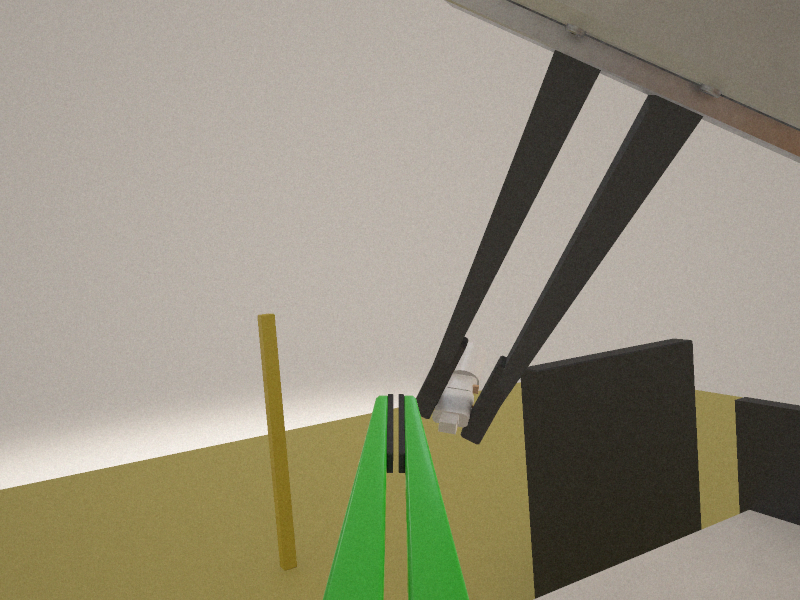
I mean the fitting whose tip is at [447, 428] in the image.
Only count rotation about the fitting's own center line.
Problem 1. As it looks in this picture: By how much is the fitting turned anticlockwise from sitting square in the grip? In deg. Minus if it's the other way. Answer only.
19
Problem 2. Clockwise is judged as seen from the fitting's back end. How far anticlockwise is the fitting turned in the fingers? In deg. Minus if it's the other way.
-19
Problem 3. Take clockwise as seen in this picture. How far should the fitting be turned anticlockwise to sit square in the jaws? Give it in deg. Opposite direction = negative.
-19
